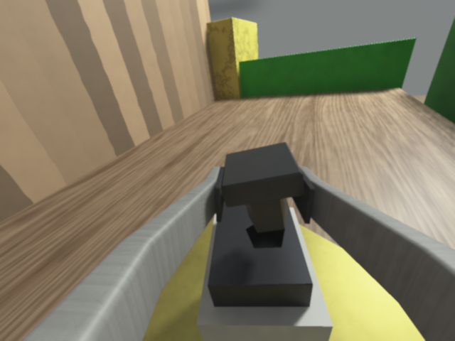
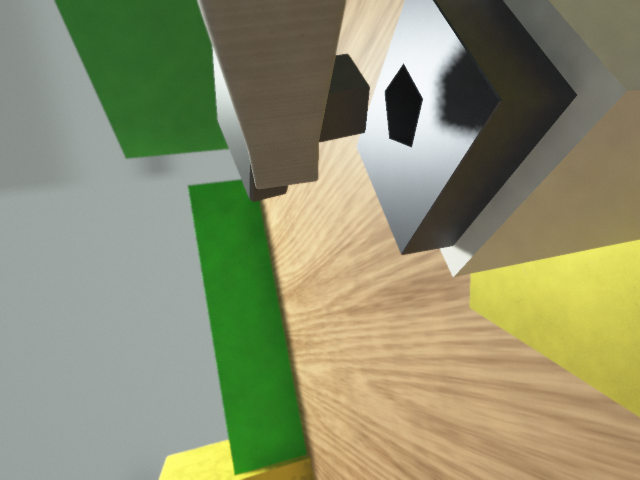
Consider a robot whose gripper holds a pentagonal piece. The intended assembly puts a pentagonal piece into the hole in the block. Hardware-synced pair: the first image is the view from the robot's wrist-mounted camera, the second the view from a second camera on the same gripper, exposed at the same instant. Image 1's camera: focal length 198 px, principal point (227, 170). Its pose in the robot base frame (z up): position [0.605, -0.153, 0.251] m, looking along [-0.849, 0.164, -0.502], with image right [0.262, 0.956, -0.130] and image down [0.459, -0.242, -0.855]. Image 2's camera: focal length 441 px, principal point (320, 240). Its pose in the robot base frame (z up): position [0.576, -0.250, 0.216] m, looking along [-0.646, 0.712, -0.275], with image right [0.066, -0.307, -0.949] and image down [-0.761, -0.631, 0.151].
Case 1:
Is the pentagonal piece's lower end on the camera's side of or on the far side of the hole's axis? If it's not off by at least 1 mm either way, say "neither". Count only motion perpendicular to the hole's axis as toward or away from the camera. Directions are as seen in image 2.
camera's side
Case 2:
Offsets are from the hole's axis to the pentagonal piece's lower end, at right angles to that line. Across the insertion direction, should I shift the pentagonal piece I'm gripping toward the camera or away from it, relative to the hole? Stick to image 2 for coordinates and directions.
I should shift it away from the camera.
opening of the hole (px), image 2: (401, 108)
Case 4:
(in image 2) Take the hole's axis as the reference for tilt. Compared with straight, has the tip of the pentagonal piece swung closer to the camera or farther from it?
farther
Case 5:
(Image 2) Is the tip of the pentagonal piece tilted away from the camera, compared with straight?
Yes
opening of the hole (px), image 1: (265, 233)
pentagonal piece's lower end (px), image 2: (353, 96)
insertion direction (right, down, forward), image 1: [0.13, 0.85, 0.50]
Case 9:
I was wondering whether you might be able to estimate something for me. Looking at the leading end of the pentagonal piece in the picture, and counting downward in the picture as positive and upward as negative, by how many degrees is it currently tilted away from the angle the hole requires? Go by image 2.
-6°
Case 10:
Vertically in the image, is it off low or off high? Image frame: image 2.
High
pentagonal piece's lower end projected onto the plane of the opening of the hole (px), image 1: (269, 239)
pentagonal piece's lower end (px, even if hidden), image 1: (269, 218)
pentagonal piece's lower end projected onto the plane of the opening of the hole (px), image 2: (404, 93)
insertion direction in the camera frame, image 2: [0.95, -0.15, 0.28]
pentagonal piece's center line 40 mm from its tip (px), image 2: (241, 116)
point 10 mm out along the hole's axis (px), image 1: (265, 223)
